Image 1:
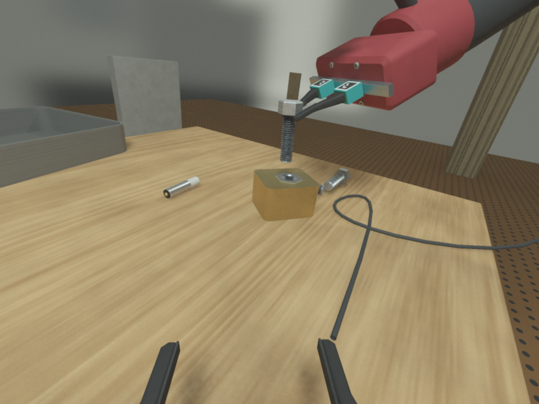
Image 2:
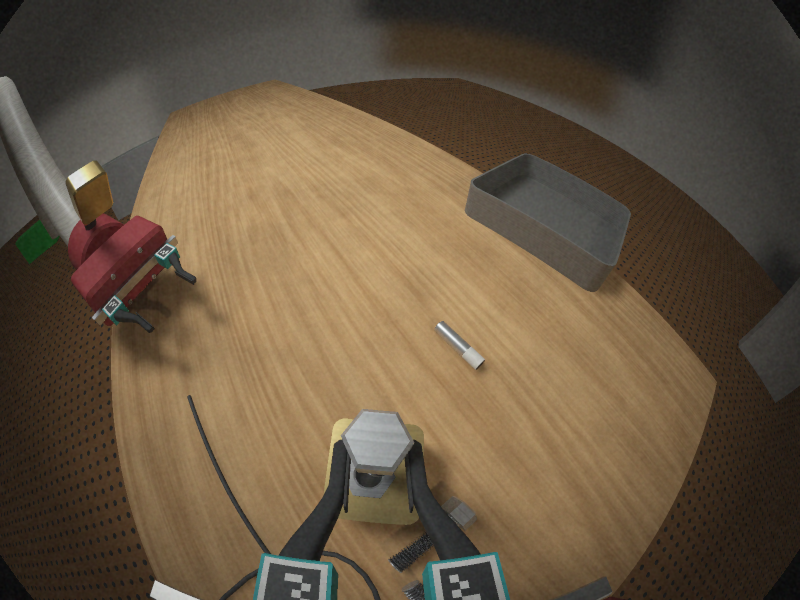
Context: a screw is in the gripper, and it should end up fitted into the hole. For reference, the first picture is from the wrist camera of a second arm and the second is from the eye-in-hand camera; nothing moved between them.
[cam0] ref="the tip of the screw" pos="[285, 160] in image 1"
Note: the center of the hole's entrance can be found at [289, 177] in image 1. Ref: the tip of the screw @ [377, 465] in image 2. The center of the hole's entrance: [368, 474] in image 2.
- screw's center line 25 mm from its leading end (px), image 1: [288, 134]
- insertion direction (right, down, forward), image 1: [-0.10, 0.88, 0.46]
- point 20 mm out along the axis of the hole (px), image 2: [366, 471]
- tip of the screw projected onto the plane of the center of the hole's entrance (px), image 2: [378, 468]
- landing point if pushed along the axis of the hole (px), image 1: [283, 175]

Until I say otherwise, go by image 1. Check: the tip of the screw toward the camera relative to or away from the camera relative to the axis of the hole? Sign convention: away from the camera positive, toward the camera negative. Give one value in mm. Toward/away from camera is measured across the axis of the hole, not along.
2

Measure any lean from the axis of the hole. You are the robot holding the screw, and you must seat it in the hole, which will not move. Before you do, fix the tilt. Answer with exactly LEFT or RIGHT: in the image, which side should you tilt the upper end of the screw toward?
RIGHT

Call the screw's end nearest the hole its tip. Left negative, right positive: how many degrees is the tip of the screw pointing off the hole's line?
2.4°
